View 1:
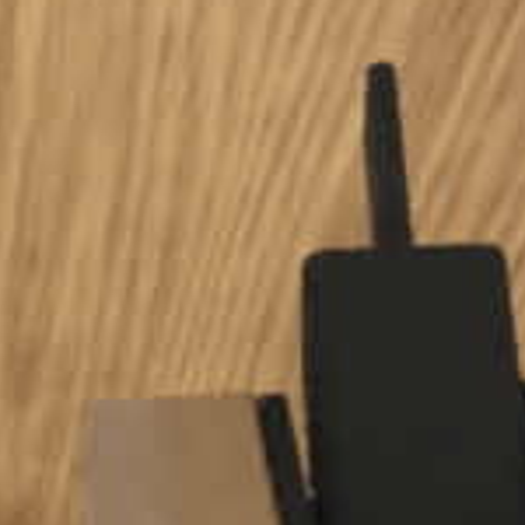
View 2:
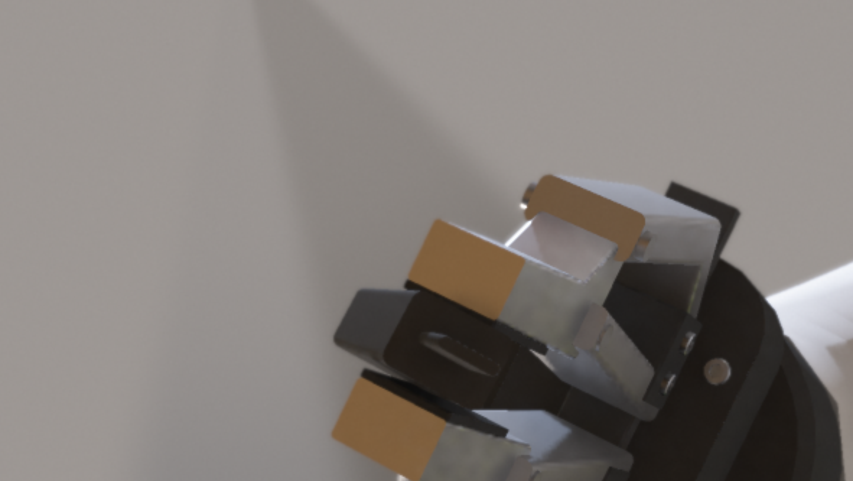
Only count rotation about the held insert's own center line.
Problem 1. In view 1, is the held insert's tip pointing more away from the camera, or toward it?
away
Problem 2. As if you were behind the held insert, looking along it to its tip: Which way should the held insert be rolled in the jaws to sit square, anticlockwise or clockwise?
clockwise
